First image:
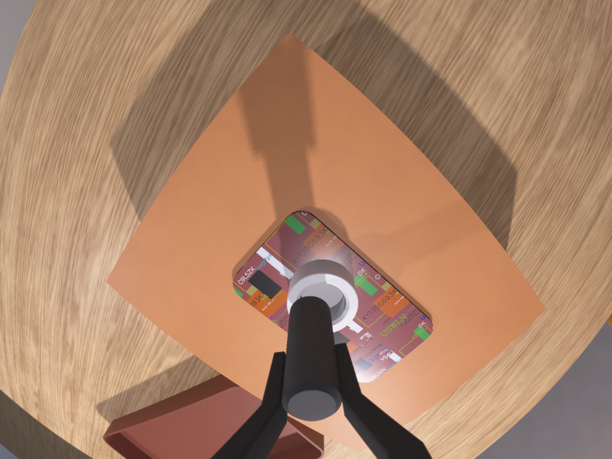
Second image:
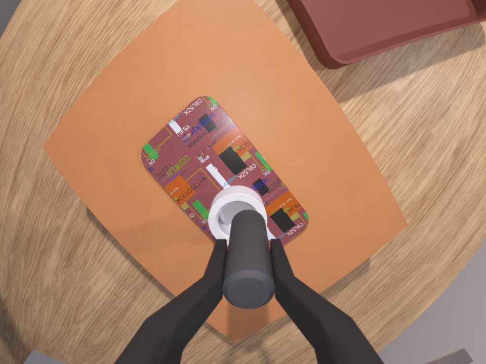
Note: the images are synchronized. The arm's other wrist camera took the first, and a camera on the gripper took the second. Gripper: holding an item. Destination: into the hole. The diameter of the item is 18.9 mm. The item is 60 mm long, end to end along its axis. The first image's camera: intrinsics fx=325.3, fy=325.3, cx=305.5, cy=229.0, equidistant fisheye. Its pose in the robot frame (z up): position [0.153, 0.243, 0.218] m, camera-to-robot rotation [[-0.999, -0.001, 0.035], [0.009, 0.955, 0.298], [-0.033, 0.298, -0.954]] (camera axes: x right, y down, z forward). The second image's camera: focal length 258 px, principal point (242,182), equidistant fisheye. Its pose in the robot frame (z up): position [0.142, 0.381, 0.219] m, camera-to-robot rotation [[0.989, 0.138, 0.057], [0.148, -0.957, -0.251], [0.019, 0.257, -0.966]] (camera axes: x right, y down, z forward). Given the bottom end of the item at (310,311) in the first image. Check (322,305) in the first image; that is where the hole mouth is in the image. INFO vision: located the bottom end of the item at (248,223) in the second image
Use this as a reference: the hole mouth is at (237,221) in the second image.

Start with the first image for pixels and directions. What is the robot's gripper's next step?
Move the item 5.9 mm to the right and 1.3 mm toward the viewer. Then slide it straight in.
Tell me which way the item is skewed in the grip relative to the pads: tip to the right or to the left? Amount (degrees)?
0°
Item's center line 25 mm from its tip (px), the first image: (310,343)
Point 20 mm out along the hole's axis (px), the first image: (323,329)
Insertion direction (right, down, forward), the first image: [0.03, -0.30, 0.95]
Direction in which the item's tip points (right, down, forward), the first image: [0.00, -0.28, 0.96]
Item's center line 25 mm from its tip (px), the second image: (248,246)
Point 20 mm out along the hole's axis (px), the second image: (237,237)
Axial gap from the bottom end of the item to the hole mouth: 3.7 mm
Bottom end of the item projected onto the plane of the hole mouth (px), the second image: (248,221)
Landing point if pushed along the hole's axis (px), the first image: (310,307)
